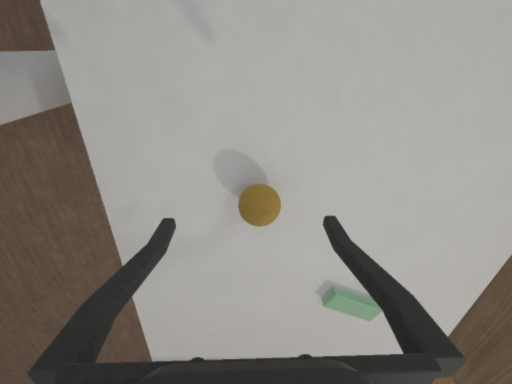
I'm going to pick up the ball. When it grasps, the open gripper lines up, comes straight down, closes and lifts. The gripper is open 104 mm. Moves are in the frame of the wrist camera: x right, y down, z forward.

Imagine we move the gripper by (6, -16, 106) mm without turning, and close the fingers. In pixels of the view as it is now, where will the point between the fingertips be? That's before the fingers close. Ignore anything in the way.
(257, 196)

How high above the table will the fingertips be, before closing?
8 mm

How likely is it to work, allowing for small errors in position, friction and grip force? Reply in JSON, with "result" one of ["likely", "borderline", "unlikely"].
{"result": "likely"}

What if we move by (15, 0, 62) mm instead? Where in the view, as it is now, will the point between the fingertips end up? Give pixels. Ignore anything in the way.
(267, 214)

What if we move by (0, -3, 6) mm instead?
(250, 217)

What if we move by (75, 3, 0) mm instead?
(356, 226)

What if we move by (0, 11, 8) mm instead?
(250, 236)
